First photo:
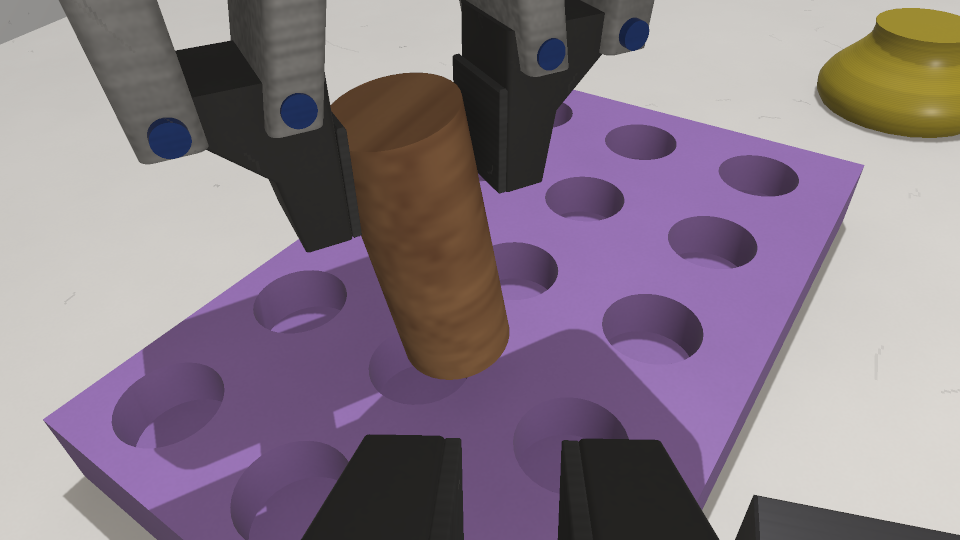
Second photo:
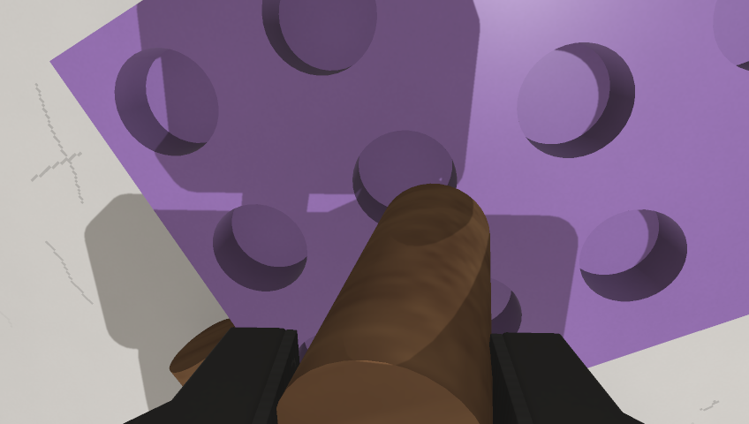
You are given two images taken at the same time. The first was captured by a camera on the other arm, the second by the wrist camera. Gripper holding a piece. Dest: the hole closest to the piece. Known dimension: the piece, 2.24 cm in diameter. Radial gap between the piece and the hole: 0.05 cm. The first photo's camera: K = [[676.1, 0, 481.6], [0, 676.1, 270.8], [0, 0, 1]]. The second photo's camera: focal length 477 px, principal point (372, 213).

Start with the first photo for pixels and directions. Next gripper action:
Swing the piece's back end 8° to the right and 3° away from the viewer, pivoting on its tip. Move the piece 8.6 mm to the left and 4.8 mm away from the viewer. Then push it straight in.
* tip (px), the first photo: (456, 336)
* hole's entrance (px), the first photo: (420, 363)
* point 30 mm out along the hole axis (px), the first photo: (406, 261)
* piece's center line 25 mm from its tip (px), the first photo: (431, 250)
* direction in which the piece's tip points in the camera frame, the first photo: [0.16, 0.70, 0.69]
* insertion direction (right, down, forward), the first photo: [0.03, 0.76, 0.65]
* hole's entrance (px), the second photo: (404, 182)
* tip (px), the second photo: (433, 235)
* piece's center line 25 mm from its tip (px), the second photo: (417, 299)
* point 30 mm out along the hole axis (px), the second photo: (401, 236)
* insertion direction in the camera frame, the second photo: [0.08, -0.36, 0.93]
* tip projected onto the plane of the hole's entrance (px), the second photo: (431, 214)
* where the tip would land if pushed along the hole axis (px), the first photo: (460, 374)
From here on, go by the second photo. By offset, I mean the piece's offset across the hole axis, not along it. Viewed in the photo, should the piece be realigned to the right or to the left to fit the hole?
Left
